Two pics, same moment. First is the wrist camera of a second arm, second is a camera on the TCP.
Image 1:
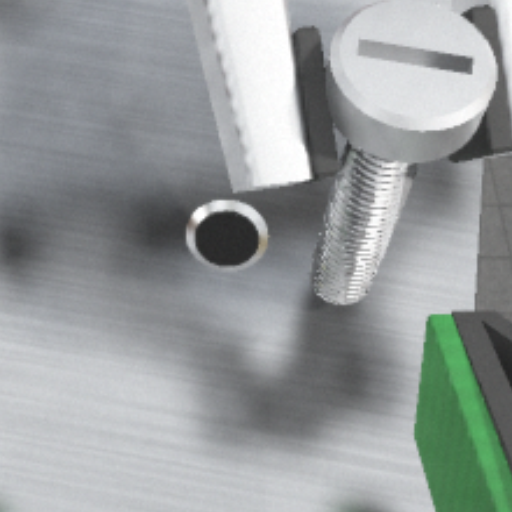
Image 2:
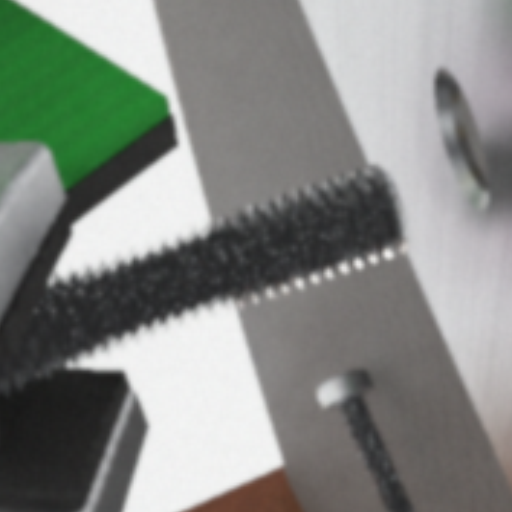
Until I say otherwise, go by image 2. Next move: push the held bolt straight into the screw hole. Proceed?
No. Shift the held bolt 3 mm up in the image and 15 mm closer to the camera. Then push it straight in.
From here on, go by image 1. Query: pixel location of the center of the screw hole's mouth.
(227, 234)
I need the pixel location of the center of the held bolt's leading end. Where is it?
(340, 277)
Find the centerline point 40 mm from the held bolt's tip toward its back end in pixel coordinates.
(408, 76)
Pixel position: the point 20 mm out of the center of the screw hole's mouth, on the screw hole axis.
(238, 147)
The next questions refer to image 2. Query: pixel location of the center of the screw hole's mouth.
(460, 138)
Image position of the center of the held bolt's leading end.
(394, 206)
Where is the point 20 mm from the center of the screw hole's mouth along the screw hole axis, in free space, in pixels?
(190, 225)
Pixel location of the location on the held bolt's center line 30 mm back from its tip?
(44, 327)
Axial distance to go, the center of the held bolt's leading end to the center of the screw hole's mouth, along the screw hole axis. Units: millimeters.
3 mm
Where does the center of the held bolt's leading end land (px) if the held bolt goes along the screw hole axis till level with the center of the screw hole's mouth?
(430, 195)
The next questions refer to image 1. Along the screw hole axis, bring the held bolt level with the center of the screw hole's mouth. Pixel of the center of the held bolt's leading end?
(336, 288)
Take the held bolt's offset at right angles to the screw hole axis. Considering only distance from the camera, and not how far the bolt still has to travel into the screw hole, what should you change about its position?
Move it farther from the camera
